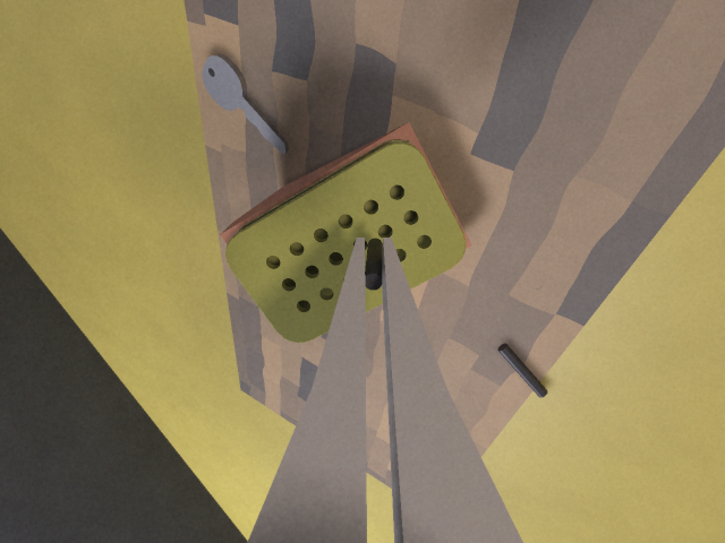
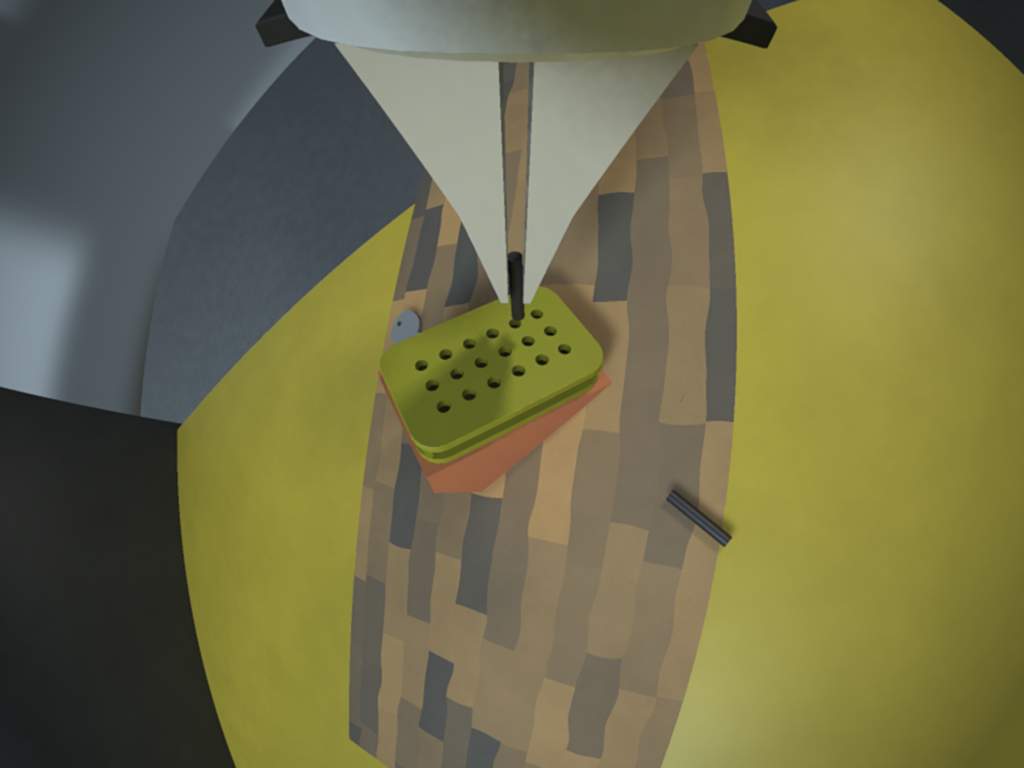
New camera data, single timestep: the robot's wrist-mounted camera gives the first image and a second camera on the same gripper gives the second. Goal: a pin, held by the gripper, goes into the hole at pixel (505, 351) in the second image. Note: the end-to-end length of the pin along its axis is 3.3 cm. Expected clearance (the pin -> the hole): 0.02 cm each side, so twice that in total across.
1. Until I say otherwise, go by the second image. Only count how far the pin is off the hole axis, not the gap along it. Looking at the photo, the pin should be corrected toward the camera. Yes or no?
Yes
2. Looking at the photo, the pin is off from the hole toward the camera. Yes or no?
No
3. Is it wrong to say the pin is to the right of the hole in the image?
No
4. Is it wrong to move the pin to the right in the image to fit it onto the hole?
Yes
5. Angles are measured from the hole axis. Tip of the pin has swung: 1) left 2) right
2
